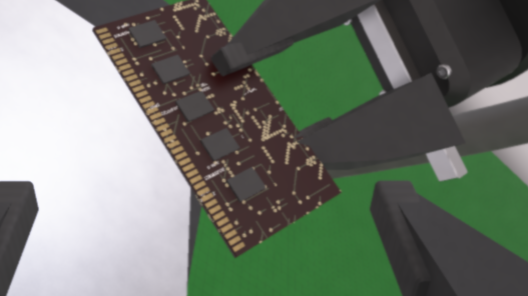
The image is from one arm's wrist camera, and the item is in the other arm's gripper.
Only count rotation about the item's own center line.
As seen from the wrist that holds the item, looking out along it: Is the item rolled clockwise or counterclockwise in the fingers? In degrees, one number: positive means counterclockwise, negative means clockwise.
-14
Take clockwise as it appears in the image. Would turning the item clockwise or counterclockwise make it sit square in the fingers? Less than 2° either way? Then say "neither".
Clockwise
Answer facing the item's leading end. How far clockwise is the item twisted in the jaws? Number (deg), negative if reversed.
-14
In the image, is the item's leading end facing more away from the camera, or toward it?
Toward
